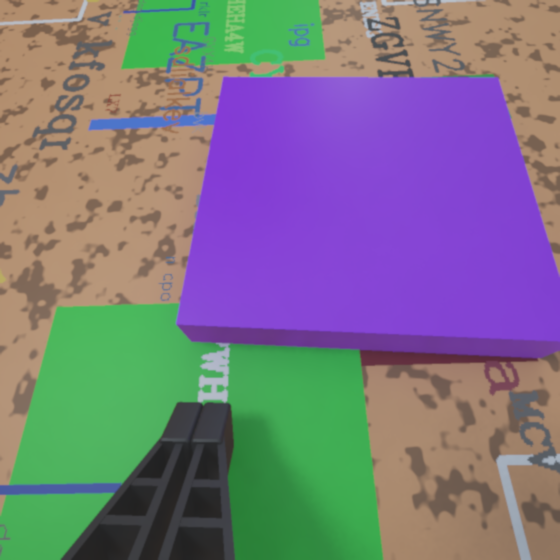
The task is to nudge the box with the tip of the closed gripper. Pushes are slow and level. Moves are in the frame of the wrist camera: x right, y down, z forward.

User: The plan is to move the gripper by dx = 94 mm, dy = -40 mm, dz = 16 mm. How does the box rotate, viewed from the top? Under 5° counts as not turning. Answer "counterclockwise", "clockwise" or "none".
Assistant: counterclockwise

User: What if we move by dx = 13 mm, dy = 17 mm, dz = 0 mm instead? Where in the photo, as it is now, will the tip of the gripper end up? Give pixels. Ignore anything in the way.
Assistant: [247, 478]

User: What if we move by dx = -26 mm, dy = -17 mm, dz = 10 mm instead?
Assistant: [134, 363]

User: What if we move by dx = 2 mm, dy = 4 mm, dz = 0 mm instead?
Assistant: [211, 437]

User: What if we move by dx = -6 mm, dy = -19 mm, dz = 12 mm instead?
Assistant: [194, 355]
